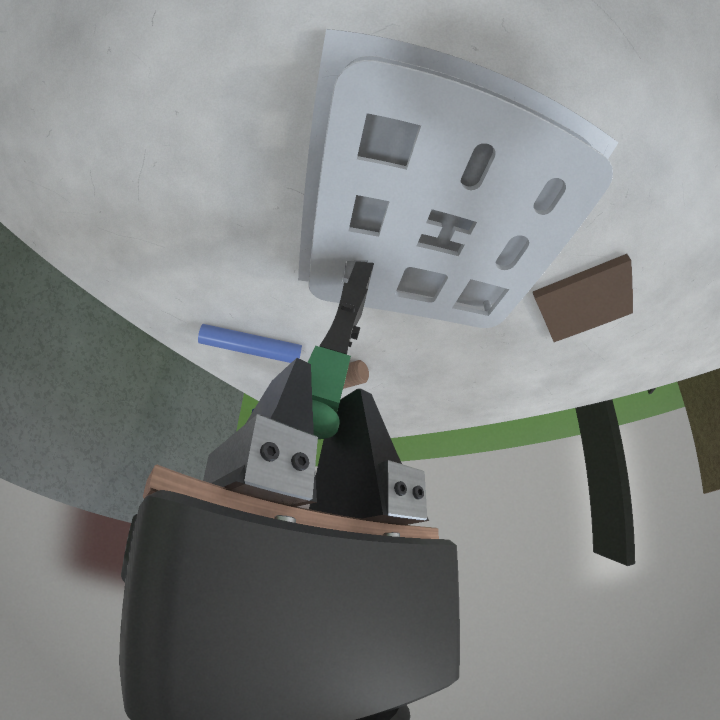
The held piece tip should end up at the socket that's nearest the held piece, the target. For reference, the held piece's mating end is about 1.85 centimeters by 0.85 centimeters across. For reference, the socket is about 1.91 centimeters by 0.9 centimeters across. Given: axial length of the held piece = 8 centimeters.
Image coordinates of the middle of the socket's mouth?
(353, 273)

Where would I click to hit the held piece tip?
(362, 273)

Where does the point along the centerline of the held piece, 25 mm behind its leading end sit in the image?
(348, 312)

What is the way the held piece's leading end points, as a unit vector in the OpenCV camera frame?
[0.24, -0.84, 0.49]

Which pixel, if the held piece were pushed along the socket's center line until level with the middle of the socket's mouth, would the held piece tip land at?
(362, 268)

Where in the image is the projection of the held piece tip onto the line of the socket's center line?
(353, 278)

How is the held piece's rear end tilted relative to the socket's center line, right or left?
left

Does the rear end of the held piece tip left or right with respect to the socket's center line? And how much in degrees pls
11° left

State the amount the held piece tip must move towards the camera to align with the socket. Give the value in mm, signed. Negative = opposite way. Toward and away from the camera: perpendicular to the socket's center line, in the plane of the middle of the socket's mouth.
-3.6

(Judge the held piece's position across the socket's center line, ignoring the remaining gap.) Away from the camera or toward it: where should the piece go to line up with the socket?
Away from it
